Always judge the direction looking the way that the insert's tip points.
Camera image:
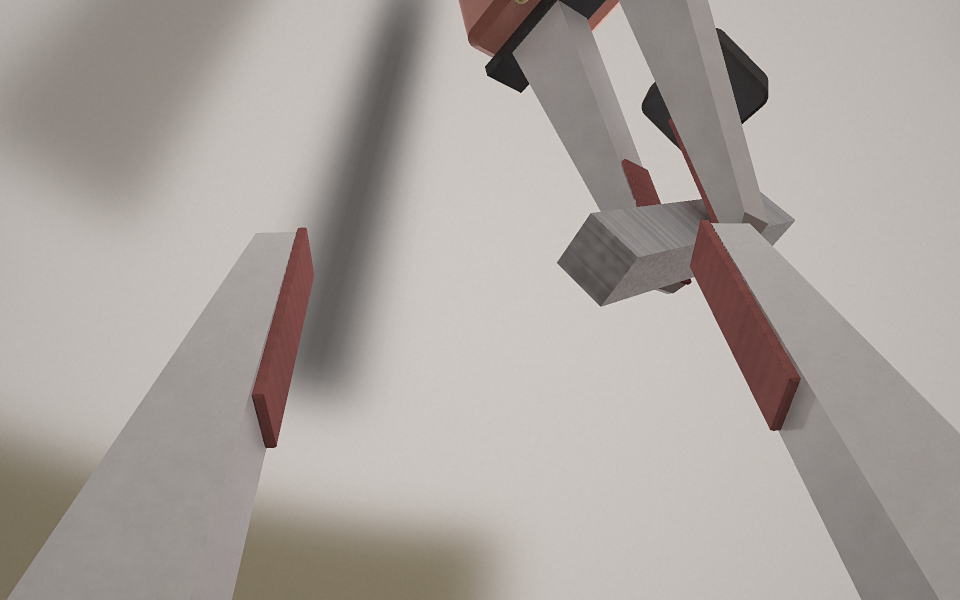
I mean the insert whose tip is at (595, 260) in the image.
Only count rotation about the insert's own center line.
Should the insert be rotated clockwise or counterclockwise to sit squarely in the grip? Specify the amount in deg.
15 degrees counterclockwise
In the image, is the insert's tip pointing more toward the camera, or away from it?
toward
